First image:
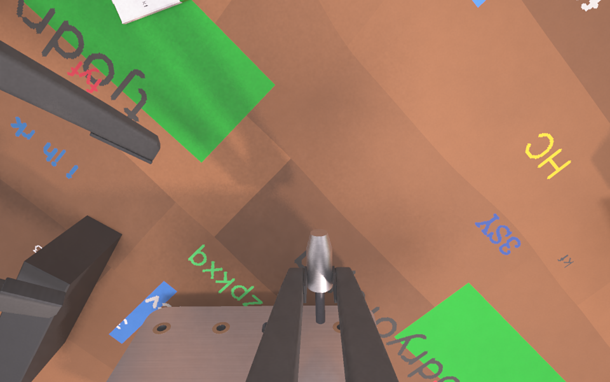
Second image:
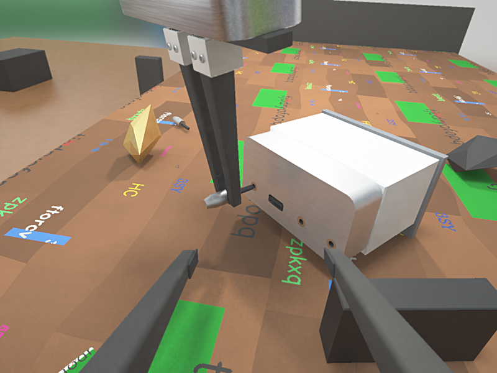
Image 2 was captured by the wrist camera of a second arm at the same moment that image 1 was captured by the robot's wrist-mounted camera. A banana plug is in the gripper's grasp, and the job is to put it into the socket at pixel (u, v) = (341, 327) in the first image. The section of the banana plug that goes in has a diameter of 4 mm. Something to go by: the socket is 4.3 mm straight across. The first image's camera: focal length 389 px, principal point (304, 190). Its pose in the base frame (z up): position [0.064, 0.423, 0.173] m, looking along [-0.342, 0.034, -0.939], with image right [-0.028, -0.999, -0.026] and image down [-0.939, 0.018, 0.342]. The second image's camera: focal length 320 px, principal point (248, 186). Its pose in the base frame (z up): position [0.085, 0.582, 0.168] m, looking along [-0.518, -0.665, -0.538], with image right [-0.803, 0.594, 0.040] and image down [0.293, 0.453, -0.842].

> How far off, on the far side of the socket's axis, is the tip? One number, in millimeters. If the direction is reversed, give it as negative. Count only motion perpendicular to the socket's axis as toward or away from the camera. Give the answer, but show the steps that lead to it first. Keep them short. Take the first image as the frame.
The first image: tip at (320, 322), socket at (341, 327)
The second image: tip at (252, 186), socket at (253, 186)
Let g be the gap along the axis, d the offset away from the first image's camera, and s the offset to the right in the first image
s ≈ -9.0 mm
In the first image it looks 1.7 mm out along the axis: 0.77 g + 0.63 d + 0.02 s = 1.7
In the second image it looks 0.0 mm across the axis (down is positive): 0.75 d - 0.66 s = 0.0
Solving: g = 8.9 mm, d = -7.9 mm
So: -7.9
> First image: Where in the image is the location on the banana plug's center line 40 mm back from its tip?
(319, 236)
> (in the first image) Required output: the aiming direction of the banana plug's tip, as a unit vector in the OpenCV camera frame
[0.03, 0.94, 0.34]
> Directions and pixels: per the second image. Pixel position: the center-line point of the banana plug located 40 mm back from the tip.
(206, 203)
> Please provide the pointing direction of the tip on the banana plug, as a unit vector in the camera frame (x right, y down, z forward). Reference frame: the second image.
[0.80, -0.29, 0.52]
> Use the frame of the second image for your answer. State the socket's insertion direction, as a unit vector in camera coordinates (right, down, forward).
[0.80, -0.29, 0.52]
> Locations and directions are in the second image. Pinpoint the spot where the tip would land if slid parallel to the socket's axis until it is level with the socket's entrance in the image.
(261, 183)
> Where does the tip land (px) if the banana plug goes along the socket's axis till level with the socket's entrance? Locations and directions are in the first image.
(320, 339)
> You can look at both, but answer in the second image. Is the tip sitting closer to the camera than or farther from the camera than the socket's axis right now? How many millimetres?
Closer, 12.0 mm
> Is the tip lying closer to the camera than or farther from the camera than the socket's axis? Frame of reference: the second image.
Closer
